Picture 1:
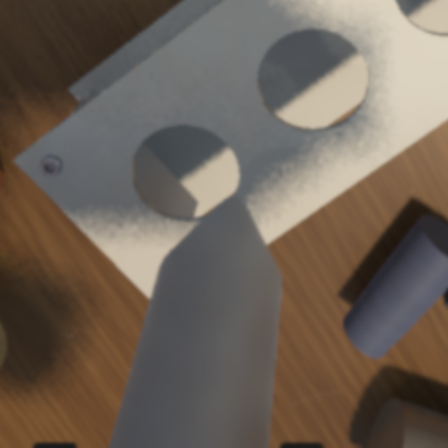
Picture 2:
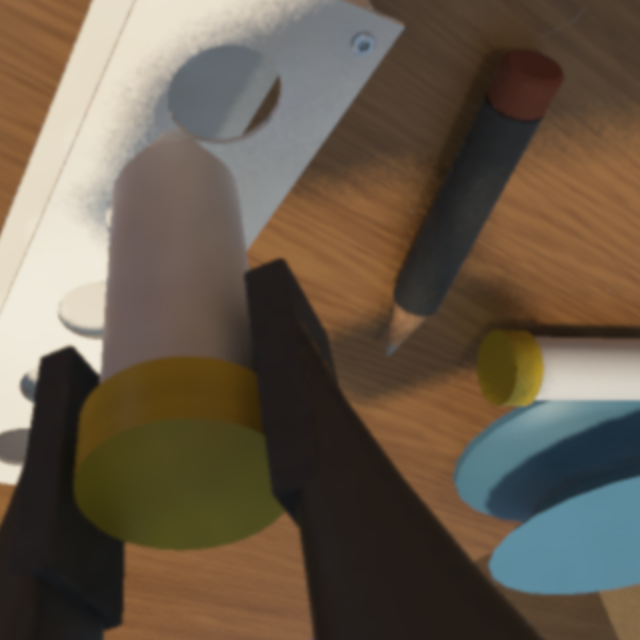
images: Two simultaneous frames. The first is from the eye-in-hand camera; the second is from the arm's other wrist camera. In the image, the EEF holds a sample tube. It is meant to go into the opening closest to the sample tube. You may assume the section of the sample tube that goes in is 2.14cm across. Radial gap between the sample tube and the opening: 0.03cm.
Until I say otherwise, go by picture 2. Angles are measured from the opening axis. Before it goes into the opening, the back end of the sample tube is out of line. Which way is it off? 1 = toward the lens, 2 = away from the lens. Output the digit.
1
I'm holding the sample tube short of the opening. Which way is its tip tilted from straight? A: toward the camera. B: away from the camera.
B
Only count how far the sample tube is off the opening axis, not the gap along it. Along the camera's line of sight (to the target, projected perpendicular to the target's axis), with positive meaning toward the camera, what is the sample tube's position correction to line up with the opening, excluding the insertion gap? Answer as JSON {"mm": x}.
{"mm": 1}
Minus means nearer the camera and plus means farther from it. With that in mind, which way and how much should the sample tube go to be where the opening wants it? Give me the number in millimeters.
-1 mm
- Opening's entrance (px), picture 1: x=185, y=174
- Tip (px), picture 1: x=233, y=207
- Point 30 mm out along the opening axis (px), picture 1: x=153, y=267
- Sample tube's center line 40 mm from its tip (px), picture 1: x=200, y=391
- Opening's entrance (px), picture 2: x=224, y=97
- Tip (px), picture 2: x=173, y=141
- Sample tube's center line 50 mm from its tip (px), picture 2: x=179, y=325
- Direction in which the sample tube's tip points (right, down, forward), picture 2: [-0.03, -0.68, 0.73]
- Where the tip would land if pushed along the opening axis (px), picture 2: x=169, y=112
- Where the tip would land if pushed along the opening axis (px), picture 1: x=238, y=183
